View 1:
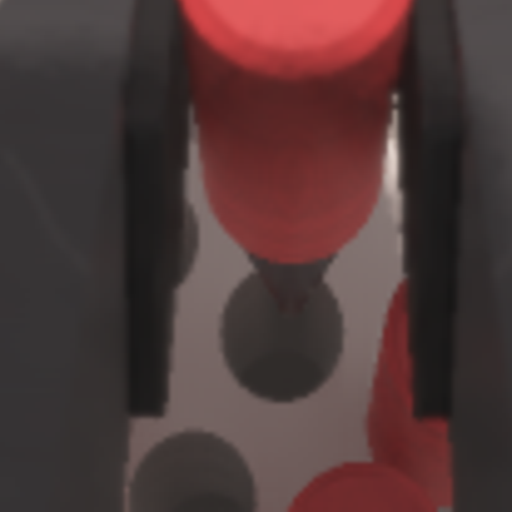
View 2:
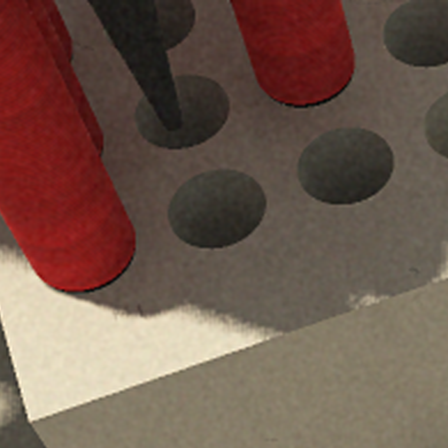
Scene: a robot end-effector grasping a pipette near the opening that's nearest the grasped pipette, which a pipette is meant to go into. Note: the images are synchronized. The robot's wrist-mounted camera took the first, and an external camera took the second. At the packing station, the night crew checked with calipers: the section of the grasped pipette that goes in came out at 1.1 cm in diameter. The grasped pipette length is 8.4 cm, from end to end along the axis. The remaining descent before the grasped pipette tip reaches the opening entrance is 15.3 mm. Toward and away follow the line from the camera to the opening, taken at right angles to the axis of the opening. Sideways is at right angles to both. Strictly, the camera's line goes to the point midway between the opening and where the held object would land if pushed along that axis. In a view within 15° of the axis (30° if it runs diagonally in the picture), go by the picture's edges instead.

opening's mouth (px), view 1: [282, 331]
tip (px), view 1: [291, 301]
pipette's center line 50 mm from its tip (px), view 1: [293, 136]
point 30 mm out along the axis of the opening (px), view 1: [280, 255]
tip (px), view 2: [173, 122]
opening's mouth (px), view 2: [217, 208]
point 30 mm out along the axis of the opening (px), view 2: [142, 22]
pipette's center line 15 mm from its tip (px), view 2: [132, 23]
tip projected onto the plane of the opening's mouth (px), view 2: [209, 211]
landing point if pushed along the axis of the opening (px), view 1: [291, 337]
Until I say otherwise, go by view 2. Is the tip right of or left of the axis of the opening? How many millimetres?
left, 0.9 mm
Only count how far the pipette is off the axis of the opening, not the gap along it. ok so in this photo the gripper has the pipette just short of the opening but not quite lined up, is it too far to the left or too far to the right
too far to the left
